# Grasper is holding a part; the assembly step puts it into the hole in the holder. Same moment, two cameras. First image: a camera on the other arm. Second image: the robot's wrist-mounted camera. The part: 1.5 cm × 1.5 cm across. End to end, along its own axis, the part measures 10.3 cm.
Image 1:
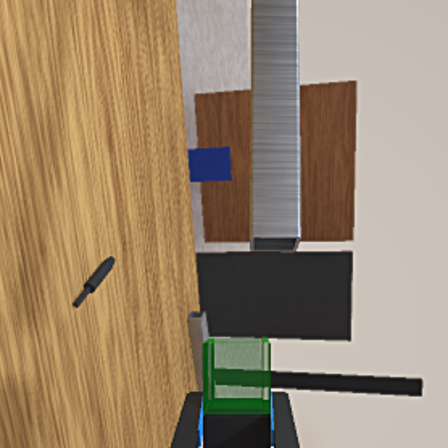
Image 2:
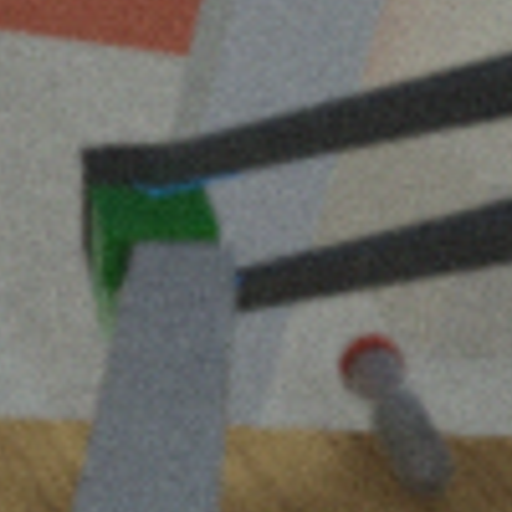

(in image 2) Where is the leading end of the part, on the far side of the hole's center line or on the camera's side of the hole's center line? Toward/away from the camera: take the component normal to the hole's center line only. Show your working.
Image 2: tip at (184, 291), hole at (161, 284)
Image 1: tip at (274, 244), hole at (237, 339)
Let g be the gap along the axis, d the offset away from image 2's camera, and s the offset to the right in image 2
s ≈ 3.0 mm
In image 2 it looks 2.0 mm out along the axis: 0.41 g + 0.91 d - 0.01 s = 2.0
In image 1 it looks 29.2 mm out along the axis: 1.0 g - 0.02 d - 0.08 s = 29.2
Solving: g = 29.2 mm, d = -10.9 mm
So: Camera's side

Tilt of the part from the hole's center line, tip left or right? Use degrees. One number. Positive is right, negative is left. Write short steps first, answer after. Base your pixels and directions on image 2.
Tip at (184, 291)
50 mm back along its center line: (159, 456)
If it were straight, that would be at (240, 456)
The difference has a component of 76.7 px left
At about 8.32 px/mm, that's 76.7 / 8.32 = 9.2 mm
Its tail end leans asin(9.2 / 50) = 11° that way, so its tip points right
So: +11

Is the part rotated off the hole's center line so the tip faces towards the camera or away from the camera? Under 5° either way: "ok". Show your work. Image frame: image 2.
Tip at (184, 291)
50 mm back along its center line: (159, 456)
If it were straight, that would be at (240, 456)
The difference has a component of 21.7 px towards the camera
At about 7.15 px/mm, that's 21.7 / 7.15 = 3.0 mm
Its tail end leans asin(3.0 / 50) = 3° that way, so its tip points away from the camera
So: ok
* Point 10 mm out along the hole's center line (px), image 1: (237, 307)
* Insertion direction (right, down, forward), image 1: [0.00, 1.00, 0.07]
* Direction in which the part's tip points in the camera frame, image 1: [0.00, 0.99, -0.13]
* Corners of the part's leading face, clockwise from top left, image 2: (132, 242), (235, 244), (234, 339), (134, 336)
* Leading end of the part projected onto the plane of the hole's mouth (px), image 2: (159, 220)
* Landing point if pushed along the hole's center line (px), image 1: (274, 339)
